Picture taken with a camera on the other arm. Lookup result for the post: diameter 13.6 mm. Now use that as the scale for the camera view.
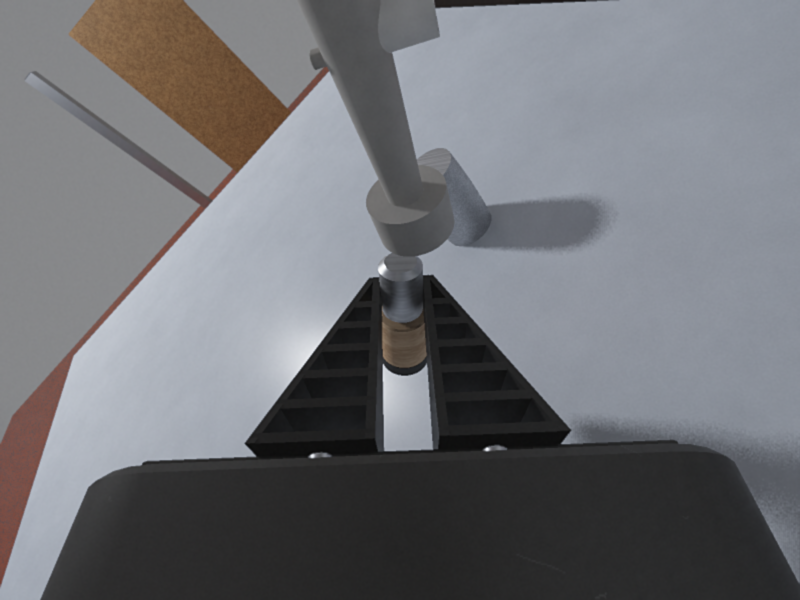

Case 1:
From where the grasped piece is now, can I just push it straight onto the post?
Not yet. Swing the grasped piece's back end 13° right and 9° to the far side, pivoting on its leading end. Move the grasped piece 5.0 mm left and 0.5 mm to the near side. Then slide it straight on.
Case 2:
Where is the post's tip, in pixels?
(400, 261)
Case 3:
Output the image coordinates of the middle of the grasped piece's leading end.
(416, 227)
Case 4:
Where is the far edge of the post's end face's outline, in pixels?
(400, 251)
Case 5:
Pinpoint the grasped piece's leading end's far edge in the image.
(414, 201)
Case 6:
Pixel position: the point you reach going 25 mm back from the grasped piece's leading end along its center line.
(391, 153)
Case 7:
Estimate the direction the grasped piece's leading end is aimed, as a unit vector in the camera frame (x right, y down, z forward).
[0.26, 0.54, 0.80]
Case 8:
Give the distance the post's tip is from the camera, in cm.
12.3 cm
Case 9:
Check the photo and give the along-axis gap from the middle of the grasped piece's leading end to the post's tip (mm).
11.8 mm
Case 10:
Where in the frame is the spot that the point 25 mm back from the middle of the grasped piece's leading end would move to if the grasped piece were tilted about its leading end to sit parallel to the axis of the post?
(416, 140)
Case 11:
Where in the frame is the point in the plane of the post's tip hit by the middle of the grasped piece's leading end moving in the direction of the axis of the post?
(417, 259)
